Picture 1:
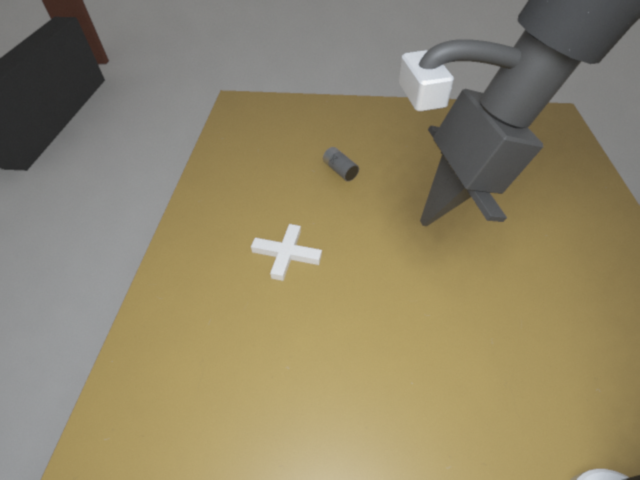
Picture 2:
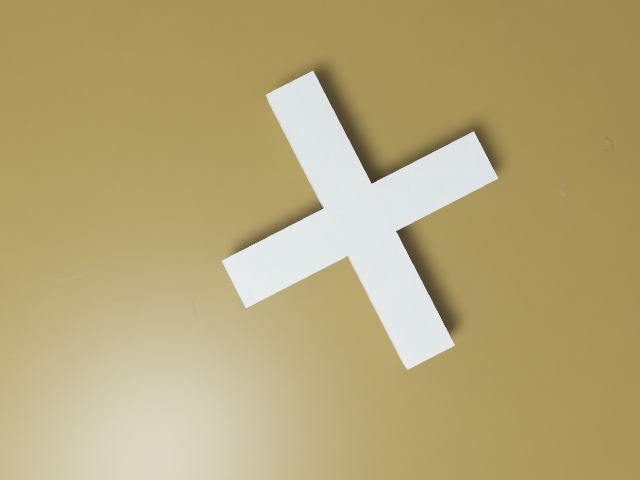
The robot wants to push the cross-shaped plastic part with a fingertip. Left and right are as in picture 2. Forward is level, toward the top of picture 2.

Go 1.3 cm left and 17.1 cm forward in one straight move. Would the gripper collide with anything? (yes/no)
no
